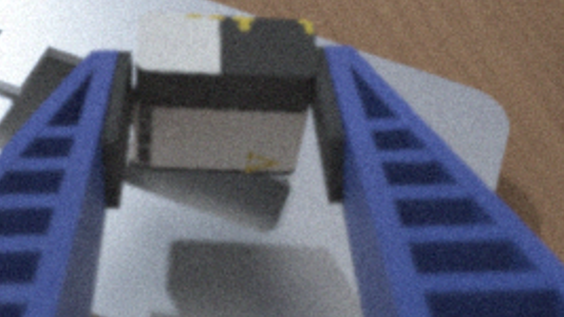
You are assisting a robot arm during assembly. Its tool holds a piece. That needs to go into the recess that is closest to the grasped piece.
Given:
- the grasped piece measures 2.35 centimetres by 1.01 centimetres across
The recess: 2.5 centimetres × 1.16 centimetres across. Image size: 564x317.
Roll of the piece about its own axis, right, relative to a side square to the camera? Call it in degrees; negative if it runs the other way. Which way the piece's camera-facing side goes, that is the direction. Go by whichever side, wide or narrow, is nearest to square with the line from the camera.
6
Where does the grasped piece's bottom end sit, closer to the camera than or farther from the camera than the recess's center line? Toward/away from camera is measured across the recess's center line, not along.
closer
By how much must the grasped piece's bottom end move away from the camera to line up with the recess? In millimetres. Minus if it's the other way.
3.2
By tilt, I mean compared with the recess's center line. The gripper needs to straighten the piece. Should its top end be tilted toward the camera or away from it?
away
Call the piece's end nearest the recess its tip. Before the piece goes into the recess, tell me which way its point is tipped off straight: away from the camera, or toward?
Away
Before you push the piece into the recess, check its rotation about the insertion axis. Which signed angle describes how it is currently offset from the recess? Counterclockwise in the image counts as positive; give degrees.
+21°
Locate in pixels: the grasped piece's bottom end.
[214, 144]
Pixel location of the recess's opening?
[208, 176]
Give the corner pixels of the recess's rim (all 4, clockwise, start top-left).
[148, 123], [296, 175], [272, 233], [118, 176]
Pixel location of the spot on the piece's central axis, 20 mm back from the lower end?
[226, 53]
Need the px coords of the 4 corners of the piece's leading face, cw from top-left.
[134, 112], [293, 119], [296, 176], [130, 169]
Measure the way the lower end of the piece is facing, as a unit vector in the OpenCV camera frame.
[-0.10, 0.69, 0.72]
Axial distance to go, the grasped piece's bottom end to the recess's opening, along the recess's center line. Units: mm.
11.9 mm
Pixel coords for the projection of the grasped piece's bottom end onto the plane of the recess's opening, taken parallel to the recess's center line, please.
[207, 193]
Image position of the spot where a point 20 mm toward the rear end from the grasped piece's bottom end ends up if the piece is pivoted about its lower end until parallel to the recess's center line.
[228, 48]
